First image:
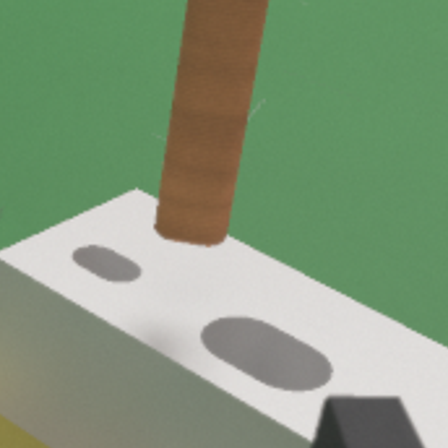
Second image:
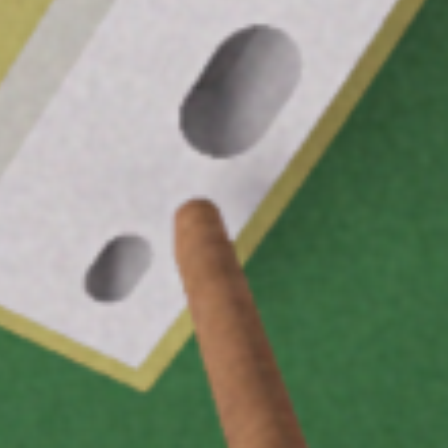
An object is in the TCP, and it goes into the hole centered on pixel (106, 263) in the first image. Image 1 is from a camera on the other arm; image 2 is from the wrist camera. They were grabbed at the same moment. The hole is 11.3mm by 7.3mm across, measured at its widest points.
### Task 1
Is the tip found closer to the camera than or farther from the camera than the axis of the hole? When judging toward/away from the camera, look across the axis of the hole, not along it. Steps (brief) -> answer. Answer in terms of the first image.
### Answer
The first image: tip at (189, 235), hole at (106, 263)
The second image: tip at (195, 231), hole at (118, 269)
Let g be the gap along the axis, d the offset away from the first image's camera, and s the offset to the right in the first image
s ≈ 11.0 mm
In the first image it looks 5.3 mm out along the axis: 0.86 g + 0.52 d - 0.01 s = 5.3
In the second image it looks 10.2 mm across the axis (right is positive): -0.99 d + 0.13 s = 10.2
Solving: g = 11.6 mm, d = -8.9 mm
Answer: closer
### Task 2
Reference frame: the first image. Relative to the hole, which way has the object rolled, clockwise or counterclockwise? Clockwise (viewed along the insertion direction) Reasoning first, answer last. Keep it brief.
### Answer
Across its tip, its midline runs from (157, 230) to (221, 240)
Matched to the hole, that would run from (165, 222) to (214, 248)
So it's rolled about 33° counterclockwise
Answer: counterclockwise
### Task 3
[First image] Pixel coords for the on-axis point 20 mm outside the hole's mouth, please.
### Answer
(122, 141)
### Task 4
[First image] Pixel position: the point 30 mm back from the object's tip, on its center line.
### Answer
(223, 29)
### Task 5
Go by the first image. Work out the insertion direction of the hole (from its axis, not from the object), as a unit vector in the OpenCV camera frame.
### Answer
[-0.07, 0.82, 0.57]
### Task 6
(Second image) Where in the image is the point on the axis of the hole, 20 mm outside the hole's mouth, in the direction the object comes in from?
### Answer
(135, 350)
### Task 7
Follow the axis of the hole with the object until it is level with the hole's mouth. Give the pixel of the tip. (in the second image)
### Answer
(181, 188)
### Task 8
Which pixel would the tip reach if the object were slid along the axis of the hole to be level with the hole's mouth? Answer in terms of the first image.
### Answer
(177, 306)
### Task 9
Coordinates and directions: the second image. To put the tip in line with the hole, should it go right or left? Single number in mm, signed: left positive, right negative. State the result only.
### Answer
10.8
